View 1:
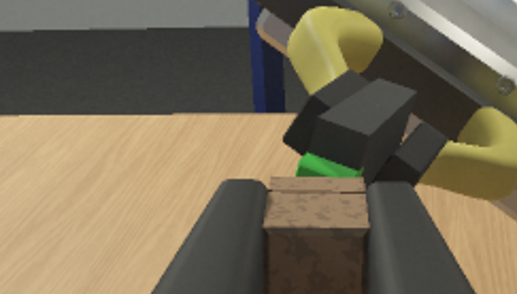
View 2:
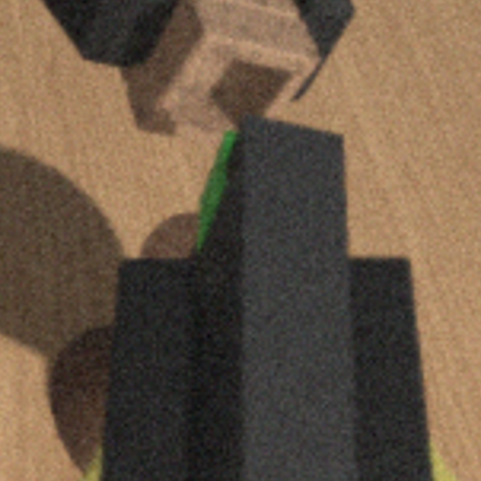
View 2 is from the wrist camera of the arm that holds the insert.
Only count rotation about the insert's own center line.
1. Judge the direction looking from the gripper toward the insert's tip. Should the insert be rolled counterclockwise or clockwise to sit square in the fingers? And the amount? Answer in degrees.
Counterclockwise, 17°

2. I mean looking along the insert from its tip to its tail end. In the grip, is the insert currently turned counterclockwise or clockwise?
Counterclockwise

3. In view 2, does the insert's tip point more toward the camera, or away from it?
Away

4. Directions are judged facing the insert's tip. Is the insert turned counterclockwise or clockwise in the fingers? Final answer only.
Counterclockwise

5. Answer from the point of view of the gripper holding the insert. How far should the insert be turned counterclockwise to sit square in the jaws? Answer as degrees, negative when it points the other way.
17
